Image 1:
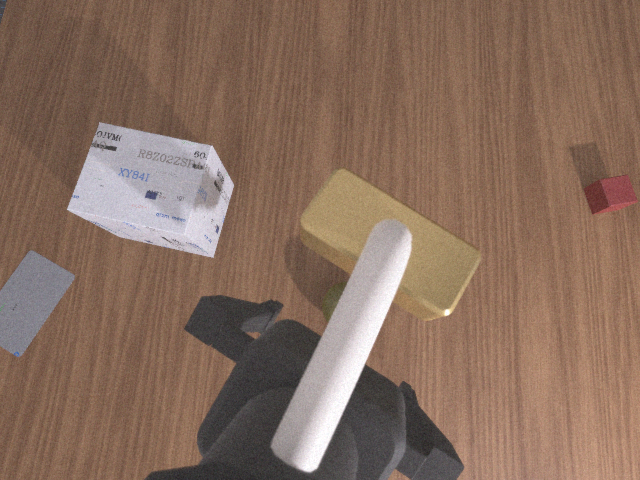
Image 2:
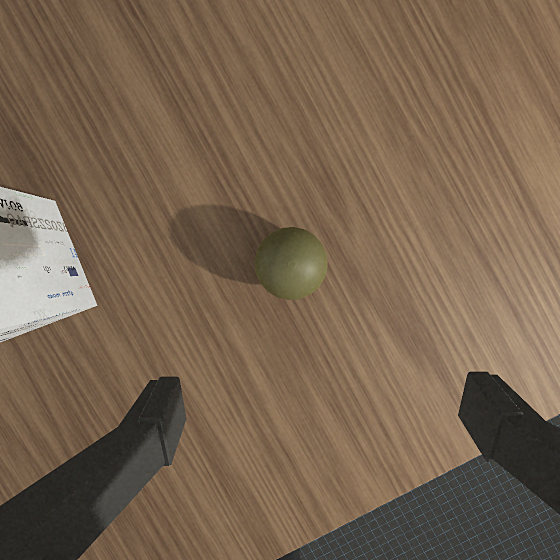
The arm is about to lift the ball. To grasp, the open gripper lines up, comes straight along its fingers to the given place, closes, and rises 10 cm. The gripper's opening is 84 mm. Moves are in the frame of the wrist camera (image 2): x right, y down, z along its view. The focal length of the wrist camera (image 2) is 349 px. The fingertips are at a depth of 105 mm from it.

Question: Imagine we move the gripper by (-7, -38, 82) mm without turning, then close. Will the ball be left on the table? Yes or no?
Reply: Yes
